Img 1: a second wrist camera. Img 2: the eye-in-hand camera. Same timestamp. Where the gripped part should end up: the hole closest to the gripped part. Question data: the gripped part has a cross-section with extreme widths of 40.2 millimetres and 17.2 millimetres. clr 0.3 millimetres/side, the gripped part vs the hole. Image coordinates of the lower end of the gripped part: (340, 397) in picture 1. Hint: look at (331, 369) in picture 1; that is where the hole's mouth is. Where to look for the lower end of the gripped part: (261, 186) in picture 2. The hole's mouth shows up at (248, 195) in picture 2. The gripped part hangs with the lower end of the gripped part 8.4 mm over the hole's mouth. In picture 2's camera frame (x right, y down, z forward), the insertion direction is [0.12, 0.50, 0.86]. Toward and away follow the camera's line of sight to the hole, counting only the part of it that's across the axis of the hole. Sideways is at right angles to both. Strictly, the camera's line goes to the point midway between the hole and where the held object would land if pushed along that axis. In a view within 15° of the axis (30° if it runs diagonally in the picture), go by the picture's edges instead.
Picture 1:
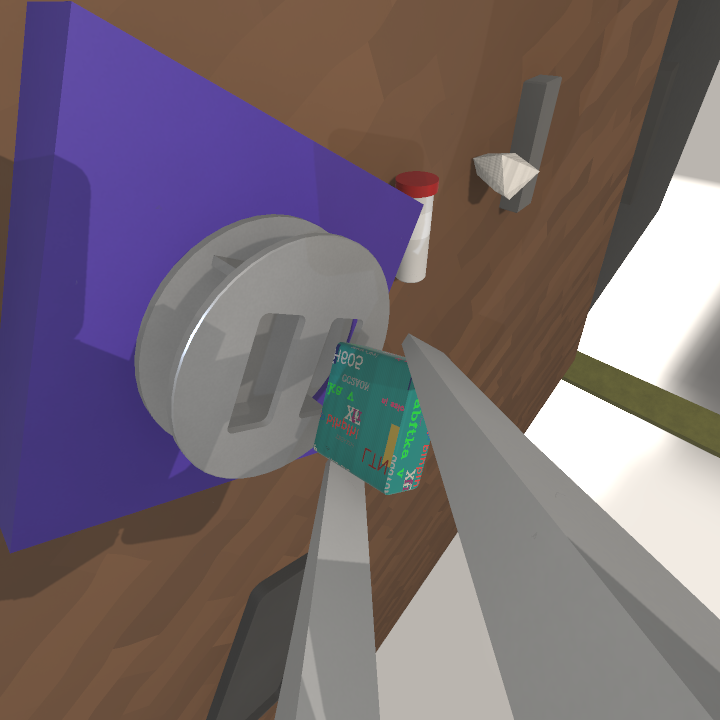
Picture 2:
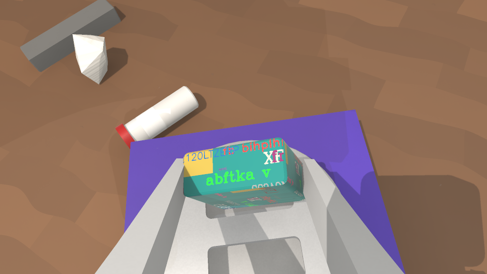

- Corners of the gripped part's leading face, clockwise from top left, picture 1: (337, 343), (367, 348), (344, 445), (313, 448)
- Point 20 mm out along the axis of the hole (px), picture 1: (370, 396)
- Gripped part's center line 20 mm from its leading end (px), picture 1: (380, 414)
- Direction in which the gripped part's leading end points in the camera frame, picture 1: [-0.69, -0.22, 0.69]
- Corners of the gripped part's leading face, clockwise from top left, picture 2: (221, 175), (302, 163), (305, 198), (222, 208)
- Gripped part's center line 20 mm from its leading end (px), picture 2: (246, 176)
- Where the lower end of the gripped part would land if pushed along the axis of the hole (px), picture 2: (262, 193)
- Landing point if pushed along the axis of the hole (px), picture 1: (325, 385)
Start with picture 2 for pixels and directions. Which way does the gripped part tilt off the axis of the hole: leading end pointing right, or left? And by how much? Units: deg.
Right, 15.6°
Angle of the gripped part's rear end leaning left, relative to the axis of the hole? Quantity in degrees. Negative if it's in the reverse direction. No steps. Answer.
15.6
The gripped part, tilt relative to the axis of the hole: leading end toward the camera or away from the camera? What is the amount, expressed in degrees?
Away, 6.9°
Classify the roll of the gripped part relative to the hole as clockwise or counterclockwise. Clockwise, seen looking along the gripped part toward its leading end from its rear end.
Clockwise
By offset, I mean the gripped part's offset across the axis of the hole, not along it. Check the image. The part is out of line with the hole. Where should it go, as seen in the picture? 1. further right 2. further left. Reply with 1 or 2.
2
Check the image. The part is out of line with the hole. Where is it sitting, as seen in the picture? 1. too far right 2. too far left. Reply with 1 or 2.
1
